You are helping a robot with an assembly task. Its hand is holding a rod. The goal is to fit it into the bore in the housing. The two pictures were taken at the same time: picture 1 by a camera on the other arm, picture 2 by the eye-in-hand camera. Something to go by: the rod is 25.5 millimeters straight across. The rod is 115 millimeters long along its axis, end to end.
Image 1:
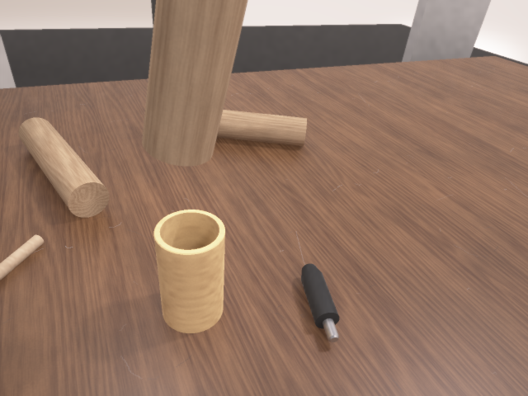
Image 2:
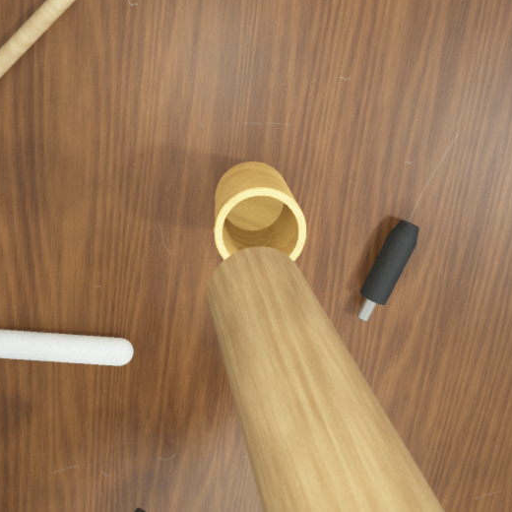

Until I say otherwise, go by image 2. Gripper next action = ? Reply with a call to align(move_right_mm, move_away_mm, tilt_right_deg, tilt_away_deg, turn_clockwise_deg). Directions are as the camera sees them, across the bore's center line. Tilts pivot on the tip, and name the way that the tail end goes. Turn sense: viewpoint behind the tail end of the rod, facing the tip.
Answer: align(4.9, -2.0, -7, -9, 0)
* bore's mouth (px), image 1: x=190, y=229
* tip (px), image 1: x=178, y=146
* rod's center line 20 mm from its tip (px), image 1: x=186, y=95
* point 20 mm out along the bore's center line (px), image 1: x=188, y=192
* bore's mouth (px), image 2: x=260, y=233
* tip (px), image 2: x=255, y=290
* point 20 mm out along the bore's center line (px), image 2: x=265, y=251
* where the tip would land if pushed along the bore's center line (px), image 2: x=247, y=241
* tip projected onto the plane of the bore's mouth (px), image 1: x=183, y=236
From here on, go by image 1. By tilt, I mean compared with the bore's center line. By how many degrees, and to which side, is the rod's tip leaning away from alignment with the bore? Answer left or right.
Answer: 11 degrees, left
